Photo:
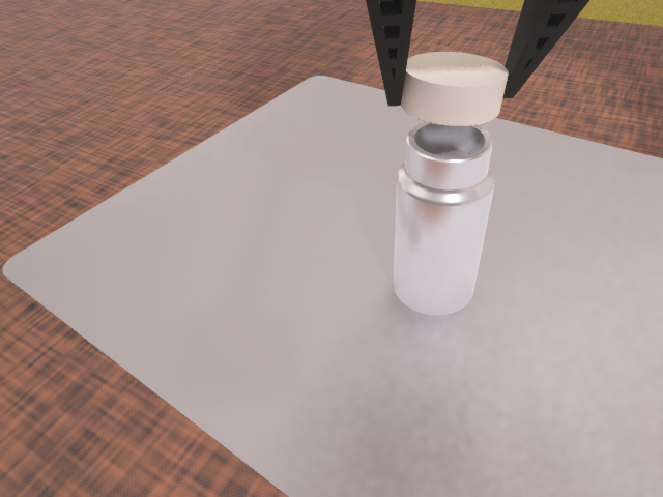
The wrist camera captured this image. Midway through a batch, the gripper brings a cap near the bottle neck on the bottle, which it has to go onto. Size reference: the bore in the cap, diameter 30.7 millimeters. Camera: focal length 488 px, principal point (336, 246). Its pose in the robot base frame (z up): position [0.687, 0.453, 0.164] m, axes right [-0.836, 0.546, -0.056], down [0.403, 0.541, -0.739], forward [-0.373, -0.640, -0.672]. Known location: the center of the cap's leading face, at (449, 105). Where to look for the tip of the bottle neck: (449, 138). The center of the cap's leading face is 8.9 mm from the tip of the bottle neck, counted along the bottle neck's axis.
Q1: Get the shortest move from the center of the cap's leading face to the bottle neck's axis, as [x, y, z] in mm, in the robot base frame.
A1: [3.8, 5.5, 0.0]

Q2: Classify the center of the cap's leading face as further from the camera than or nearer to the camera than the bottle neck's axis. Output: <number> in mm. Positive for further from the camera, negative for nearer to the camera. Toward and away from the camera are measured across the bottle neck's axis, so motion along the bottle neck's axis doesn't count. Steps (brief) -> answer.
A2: Bottom at (449, 105), bottle neck at (449, 138)
Gap along the axis ≈ 8.9 mm
Pushed straight on, it lands at (446, 128)
Its miss has a component of 9.3 px further from the camera
Scale that way ≈ 1.42 px/mm
Offset = 9.3 / 1.42 = 6.5 mm
So: 6.5

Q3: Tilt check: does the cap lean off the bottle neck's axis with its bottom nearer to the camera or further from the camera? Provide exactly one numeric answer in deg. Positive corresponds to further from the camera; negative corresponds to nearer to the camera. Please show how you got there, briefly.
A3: If it were straight, the cap would be seen about 64° from end-on
It's seen about 68° from end-on
Its top leans 68 - 64 = 4° further from the camera, so its bottom points nearer to the camera
So: -4

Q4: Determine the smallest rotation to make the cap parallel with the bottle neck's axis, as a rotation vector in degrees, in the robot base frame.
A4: [-1, 5, 0]

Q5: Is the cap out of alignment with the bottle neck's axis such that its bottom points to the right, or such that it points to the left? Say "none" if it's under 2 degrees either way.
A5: Left

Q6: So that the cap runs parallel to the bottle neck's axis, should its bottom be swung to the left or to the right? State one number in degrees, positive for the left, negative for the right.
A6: -3

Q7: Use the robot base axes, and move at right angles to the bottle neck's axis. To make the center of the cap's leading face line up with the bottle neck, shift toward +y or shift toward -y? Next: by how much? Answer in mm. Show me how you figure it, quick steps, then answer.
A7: Move to the right ≈ 1.3 mm, along [-0.70, 0.72, 0.00]
Move further from the camera ≈ -6.6 mm, along [-0.72, -0.70, 0.00]
y: 1.3 × 0.72 + -6.6 × -0.7 = 5.6 mm
So: +y, 5.6 mm

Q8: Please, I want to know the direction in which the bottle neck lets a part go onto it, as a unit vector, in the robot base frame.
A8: [0.00, 0.00, -1.00]
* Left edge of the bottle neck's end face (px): (408, 135)
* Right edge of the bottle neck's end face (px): (491, 140)
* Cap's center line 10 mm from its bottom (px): (453, 76)
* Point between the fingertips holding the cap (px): (449, 97)
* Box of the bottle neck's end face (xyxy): [408, 118, 491, 160]
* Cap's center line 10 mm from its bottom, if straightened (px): (451, 77)
